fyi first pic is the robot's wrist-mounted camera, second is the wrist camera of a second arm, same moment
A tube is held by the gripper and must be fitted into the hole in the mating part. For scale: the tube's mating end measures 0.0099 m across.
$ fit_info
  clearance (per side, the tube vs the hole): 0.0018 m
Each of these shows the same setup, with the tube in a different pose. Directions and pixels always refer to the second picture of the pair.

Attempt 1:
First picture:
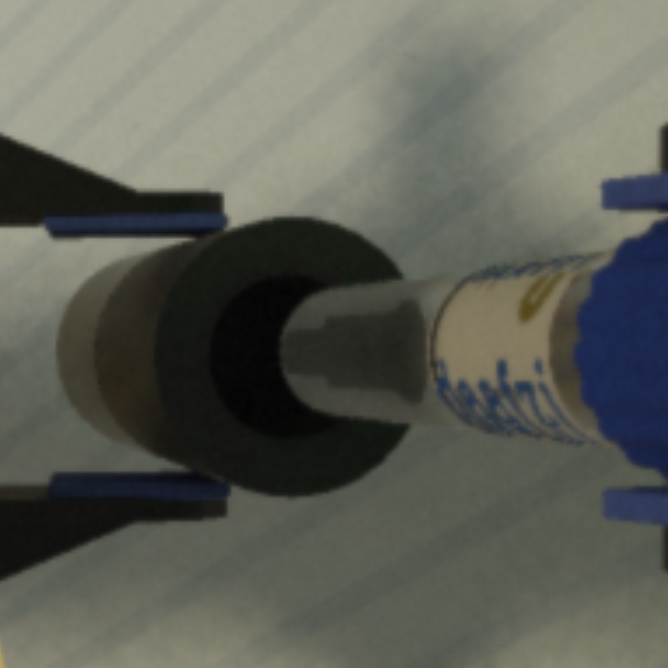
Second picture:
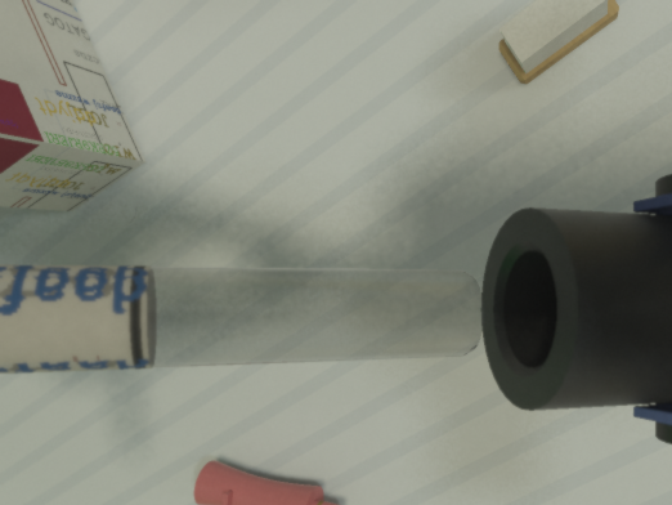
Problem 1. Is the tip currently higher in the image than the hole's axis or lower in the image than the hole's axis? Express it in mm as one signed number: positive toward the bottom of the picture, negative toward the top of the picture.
0
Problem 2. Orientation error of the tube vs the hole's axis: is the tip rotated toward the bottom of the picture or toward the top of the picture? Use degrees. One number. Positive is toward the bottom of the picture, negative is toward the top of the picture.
-1
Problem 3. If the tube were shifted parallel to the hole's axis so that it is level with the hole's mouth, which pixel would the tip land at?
x=513, y=313

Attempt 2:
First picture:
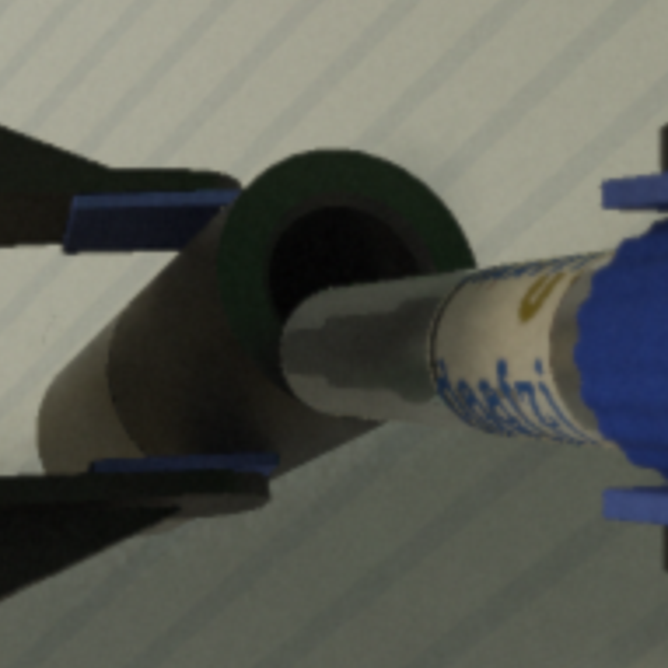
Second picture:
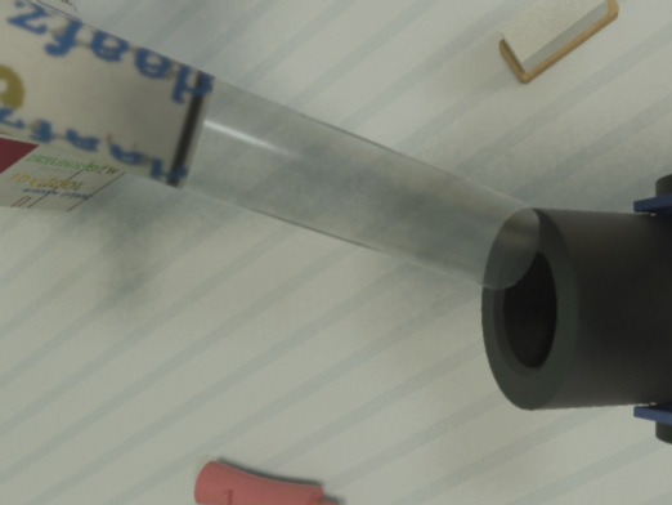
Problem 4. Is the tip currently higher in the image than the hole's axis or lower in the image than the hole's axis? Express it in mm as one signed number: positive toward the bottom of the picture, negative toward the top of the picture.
-7
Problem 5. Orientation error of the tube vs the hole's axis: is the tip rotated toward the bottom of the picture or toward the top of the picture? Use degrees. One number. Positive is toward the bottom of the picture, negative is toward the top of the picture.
15
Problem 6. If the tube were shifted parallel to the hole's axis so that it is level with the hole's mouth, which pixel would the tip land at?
x=534, y=248

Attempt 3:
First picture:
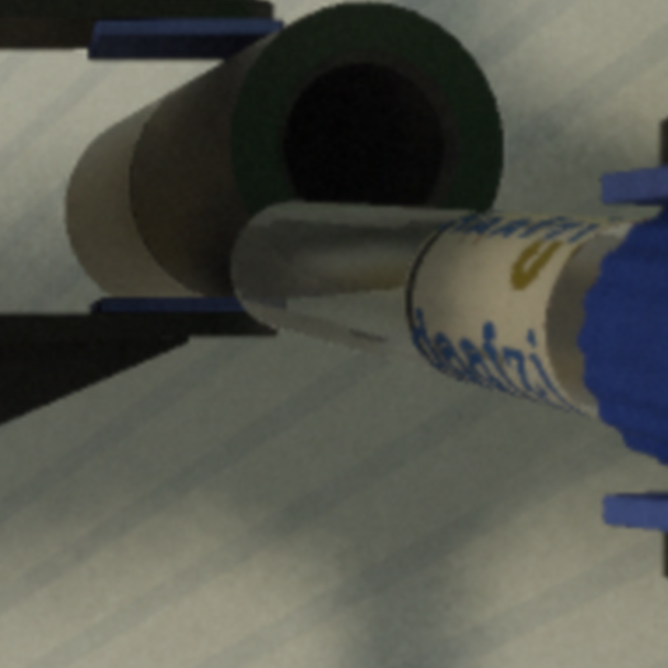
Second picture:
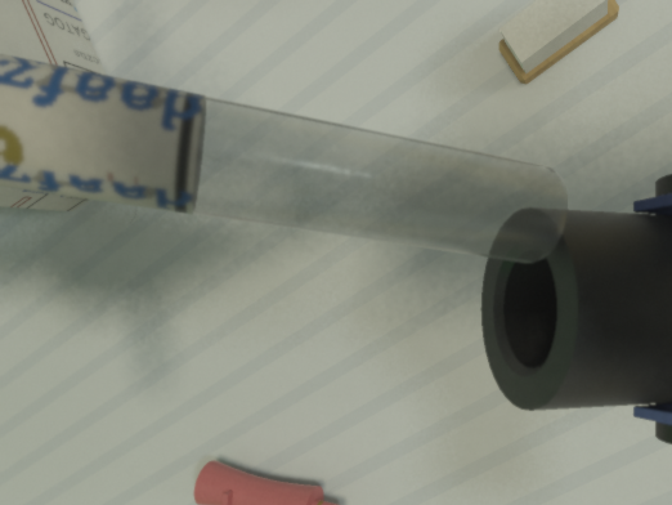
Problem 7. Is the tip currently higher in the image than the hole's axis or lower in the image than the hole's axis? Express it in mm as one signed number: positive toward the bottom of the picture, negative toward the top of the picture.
-10
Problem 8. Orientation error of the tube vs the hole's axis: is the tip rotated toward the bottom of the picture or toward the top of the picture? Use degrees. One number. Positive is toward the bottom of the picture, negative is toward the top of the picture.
6
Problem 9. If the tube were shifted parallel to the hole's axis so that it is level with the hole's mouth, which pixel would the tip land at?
x=555, y=216

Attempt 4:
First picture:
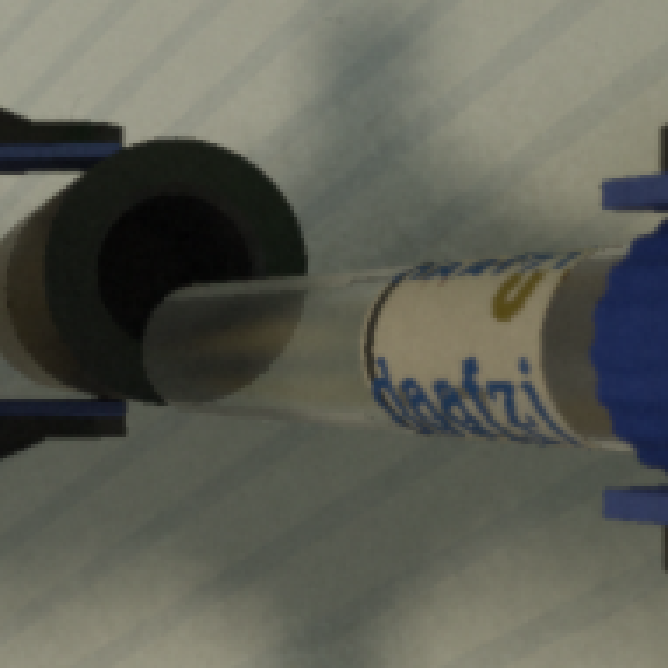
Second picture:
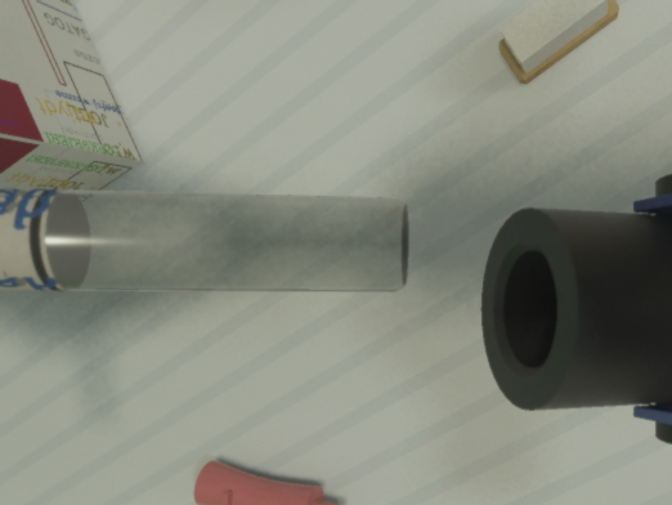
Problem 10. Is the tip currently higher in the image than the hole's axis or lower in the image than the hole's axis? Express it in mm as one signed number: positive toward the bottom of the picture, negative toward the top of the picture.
-7
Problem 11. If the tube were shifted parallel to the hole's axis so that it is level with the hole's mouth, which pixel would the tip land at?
x=528, y=249

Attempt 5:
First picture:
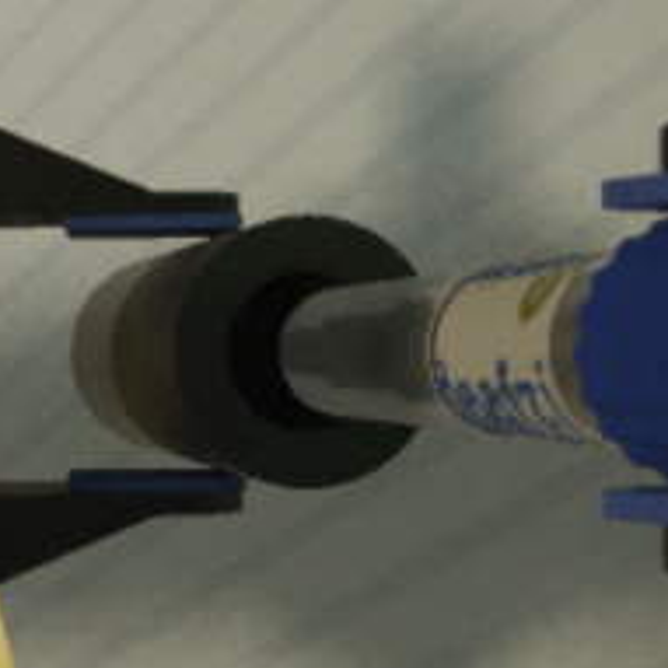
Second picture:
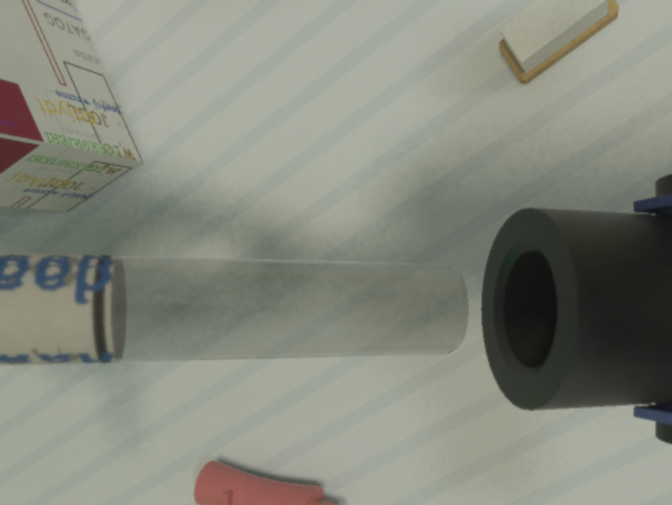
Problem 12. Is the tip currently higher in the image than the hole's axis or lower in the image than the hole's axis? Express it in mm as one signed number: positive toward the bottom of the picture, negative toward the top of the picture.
0
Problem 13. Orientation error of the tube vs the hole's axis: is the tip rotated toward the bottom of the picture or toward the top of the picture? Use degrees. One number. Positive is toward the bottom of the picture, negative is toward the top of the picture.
0
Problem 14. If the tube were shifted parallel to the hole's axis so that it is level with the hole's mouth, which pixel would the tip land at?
x=522, y=309

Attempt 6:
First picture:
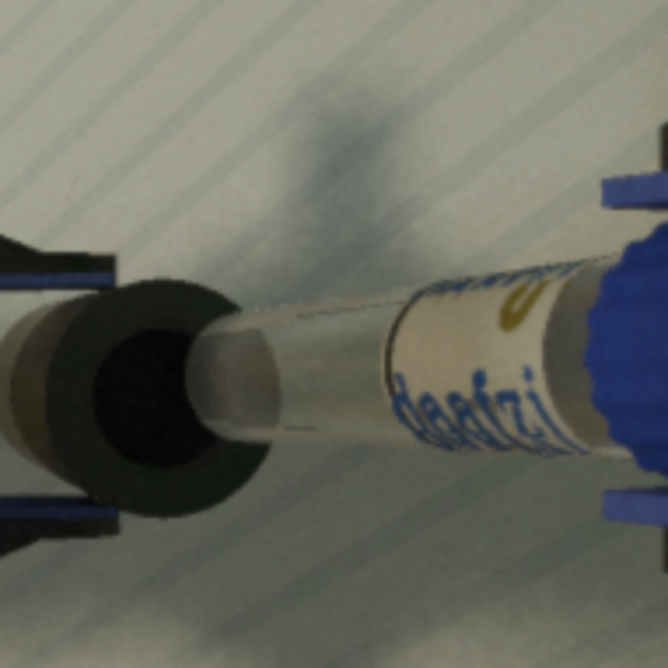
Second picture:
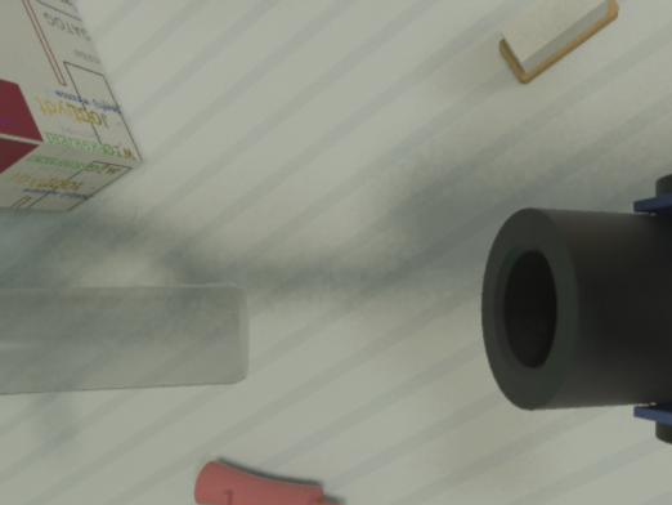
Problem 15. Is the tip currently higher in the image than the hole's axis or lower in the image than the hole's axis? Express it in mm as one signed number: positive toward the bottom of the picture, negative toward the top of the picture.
2
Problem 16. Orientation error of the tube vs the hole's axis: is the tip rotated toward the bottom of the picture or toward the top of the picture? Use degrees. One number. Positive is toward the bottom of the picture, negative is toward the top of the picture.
-2
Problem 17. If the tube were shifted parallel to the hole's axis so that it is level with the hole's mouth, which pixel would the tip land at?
x=521, y=330
